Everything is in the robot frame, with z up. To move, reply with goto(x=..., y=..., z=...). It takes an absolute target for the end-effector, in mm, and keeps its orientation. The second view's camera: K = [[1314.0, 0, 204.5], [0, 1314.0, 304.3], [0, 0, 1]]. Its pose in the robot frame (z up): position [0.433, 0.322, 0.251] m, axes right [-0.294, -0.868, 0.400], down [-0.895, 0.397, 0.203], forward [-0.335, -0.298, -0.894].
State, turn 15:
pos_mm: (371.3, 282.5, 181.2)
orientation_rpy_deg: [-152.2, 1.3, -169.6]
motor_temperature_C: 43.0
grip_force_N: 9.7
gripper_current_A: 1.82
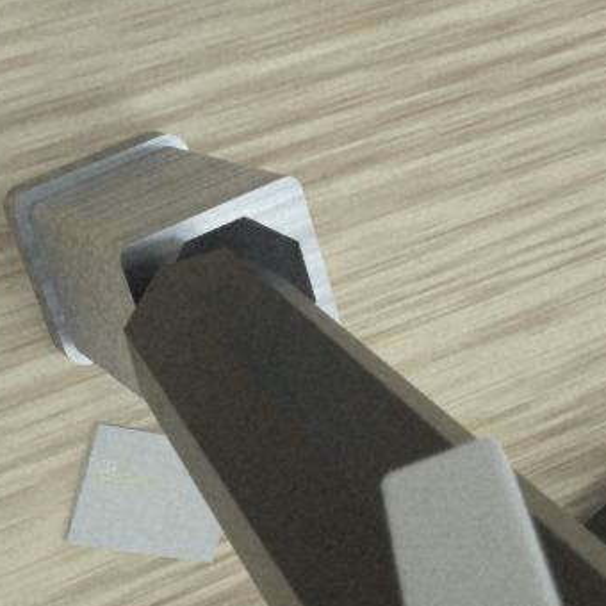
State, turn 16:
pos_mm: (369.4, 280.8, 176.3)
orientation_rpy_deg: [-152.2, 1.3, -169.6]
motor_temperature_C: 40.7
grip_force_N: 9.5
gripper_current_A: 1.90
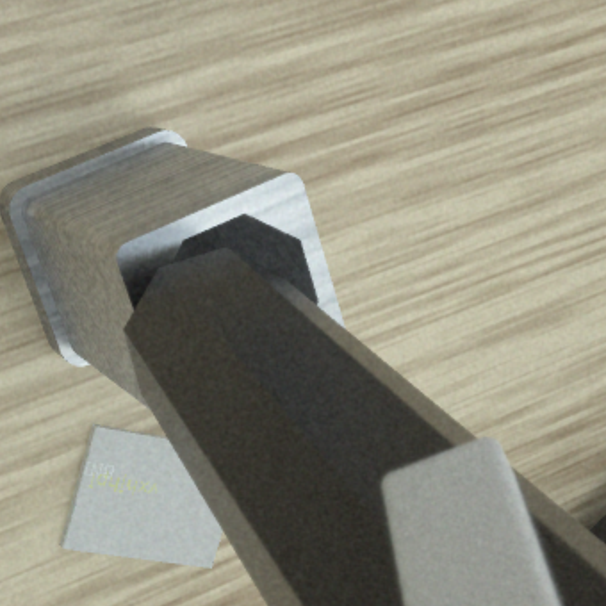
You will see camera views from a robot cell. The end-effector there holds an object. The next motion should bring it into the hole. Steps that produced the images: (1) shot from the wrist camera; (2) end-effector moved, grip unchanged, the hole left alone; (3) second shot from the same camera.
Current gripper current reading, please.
1.90 A

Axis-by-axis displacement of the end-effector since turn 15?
(-1.9, -1.7, -4.9)
